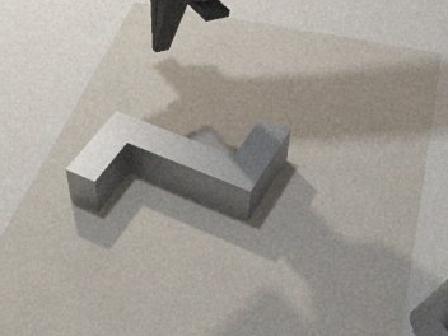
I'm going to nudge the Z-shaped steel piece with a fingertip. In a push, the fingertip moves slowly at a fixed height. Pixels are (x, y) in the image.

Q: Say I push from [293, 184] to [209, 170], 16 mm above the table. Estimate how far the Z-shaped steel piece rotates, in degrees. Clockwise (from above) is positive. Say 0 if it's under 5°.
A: 0
